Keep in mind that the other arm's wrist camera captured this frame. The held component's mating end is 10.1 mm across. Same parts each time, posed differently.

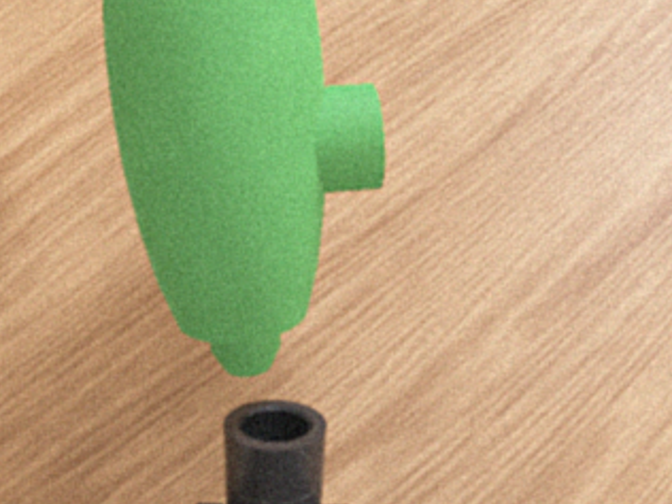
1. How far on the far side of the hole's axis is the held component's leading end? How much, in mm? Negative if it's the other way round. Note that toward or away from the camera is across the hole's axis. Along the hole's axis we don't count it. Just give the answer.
0.1
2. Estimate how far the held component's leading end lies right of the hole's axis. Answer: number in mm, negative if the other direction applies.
-4.0

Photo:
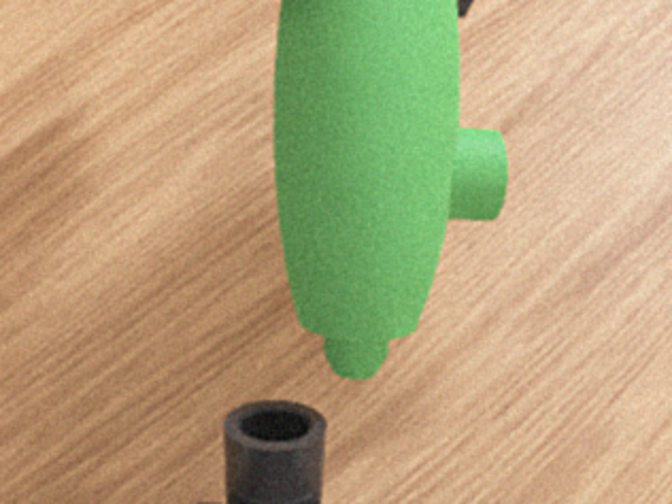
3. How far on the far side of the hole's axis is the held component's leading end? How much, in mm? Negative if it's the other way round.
7.7
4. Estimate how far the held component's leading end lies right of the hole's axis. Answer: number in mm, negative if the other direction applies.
11.7

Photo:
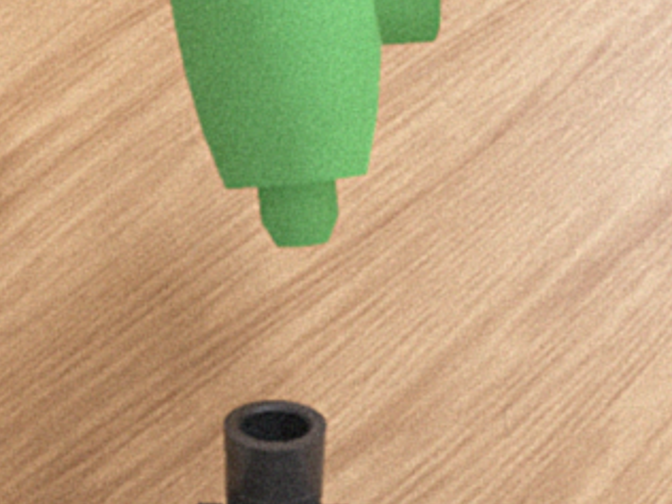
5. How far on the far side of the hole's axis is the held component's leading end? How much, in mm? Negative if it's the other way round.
-4.3
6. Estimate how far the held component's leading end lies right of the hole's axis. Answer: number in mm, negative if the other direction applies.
3.2

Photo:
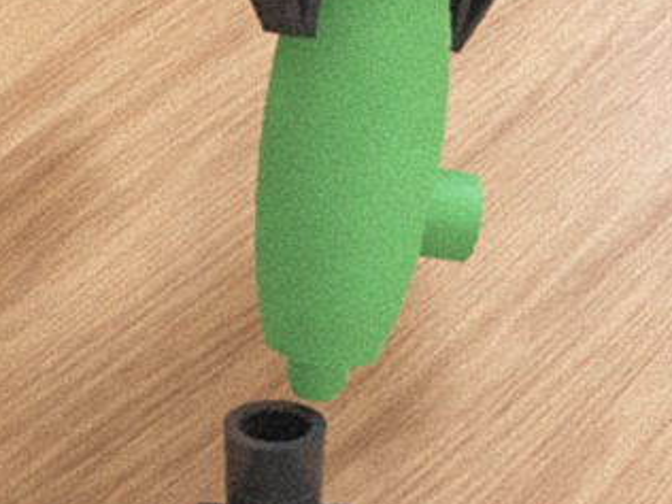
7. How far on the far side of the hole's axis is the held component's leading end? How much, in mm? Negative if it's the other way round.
8.6
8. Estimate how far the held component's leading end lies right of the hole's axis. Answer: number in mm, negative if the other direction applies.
5.8

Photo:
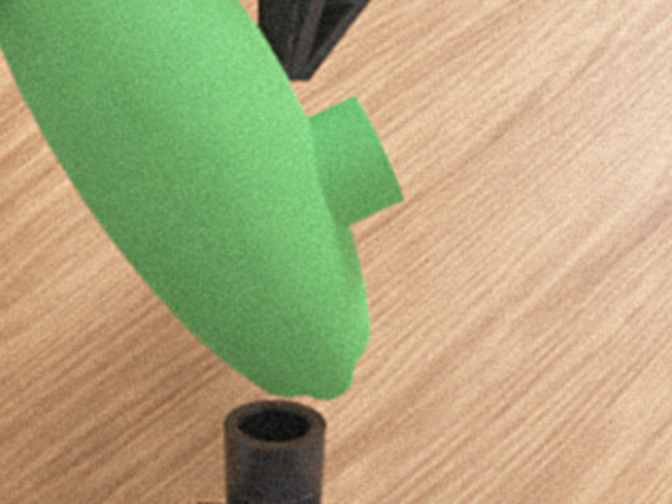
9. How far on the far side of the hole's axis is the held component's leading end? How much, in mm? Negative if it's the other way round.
1.6
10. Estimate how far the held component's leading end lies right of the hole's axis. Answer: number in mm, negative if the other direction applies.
8.1

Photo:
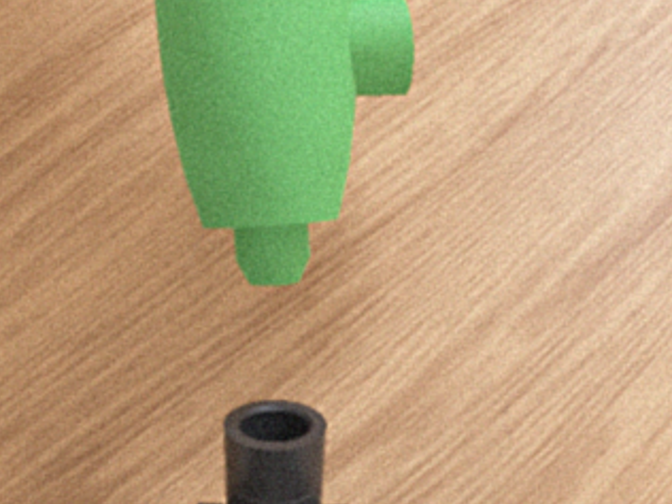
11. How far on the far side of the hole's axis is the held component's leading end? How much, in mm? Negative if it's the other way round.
-1.3
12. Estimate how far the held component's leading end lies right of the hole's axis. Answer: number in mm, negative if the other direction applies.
-0.4

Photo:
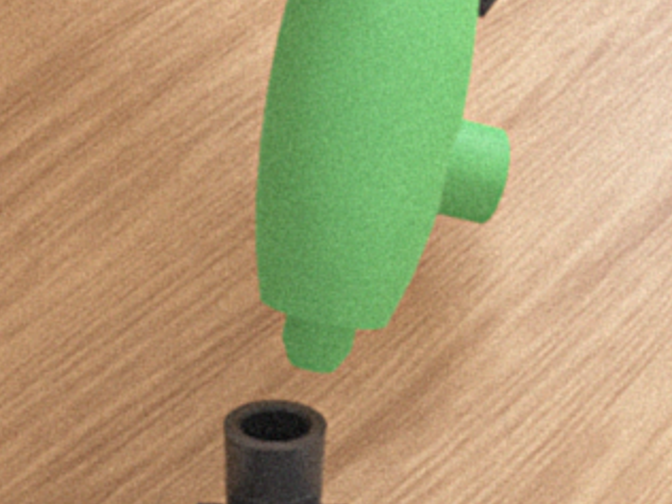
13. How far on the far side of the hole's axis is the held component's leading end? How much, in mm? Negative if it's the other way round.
-0.7
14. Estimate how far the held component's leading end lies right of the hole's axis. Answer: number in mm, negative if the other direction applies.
5.1

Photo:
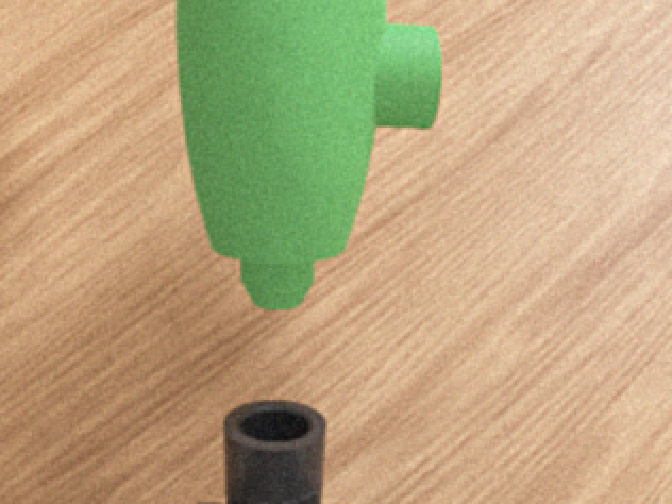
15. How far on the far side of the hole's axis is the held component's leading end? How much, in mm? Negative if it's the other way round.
0.0
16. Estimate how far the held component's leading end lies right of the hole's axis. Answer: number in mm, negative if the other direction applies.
0.0
